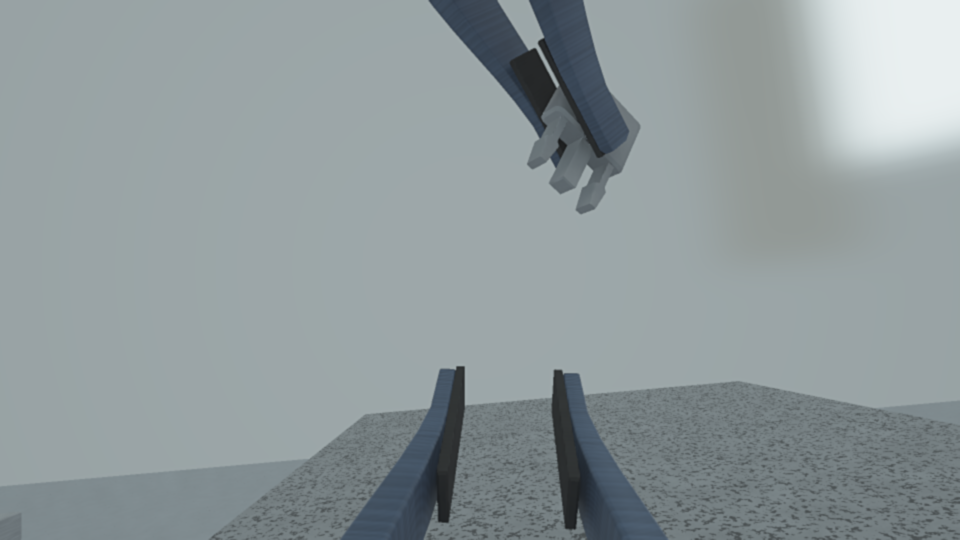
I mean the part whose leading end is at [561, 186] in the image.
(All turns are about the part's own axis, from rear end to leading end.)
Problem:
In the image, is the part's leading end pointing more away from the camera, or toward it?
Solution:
Toward
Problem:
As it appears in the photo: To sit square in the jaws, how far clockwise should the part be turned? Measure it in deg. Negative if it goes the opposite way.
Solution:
+4
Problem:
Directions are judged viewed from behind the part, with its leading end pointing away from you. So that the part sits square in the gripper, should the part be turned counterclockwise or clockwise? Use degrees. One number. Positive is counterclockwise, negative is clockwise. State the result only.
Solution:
+4
